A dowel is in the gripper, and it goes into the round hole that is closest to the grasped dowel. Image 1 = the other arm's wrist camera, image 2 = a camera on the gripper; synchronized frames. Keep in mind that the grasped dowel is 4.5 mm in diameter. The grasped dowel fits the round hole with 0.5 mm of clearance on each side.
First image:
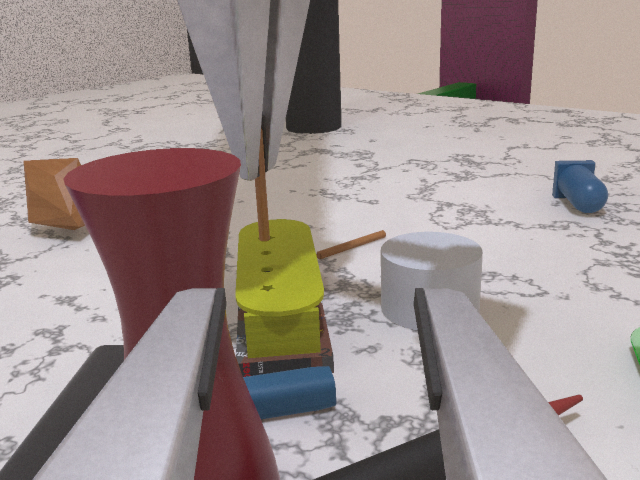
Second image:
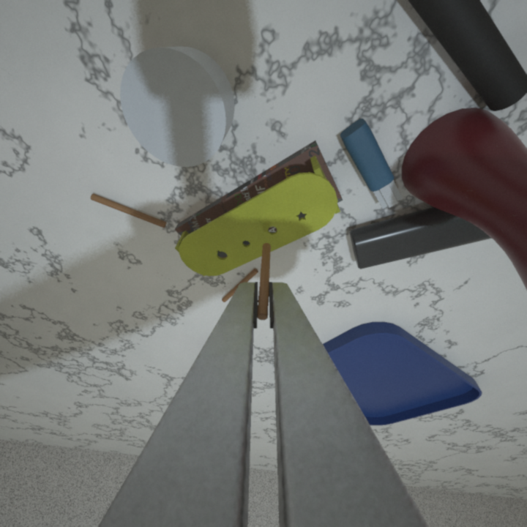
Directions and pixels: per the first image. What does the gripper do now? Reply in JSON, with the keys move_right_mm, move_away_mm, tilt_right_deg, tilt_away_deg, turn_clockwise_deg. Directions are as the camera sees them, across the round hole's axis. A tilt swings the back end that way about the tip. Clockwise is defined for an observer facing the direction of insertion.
{"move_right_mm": 0.0, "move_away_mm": -3.5, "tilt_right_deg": 0, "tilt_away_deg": 0, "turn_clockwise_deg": 0}
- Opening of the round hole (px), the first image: [266, 269]
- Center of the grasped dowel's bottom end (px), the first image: [264, 239]
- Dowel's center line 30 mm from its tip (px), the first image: [259, 172]
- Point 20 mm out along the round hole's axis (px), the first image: [263, 225]
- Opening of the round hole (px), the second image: [272, 230]
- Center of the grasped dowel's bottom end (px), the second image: [266, 245]
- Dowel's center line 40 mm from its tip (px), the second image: [263, 301]
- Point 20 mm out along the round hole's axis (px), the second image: [271, 252]
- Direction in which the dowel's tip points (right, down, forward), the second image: [0.05, -0.65, 0.76]
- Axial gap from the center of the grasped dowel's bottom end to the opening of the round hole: 12 mm
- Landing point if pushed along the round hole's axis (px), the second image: [267, 233]
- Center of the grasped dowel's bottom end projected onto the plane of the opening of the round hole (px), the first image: [266, 266]

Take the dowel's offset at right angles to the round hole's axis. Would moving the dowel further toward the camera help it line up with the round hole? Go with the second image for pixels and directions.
Yes

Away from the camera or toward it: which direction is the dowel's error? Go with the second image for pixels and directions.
Away from the camera.
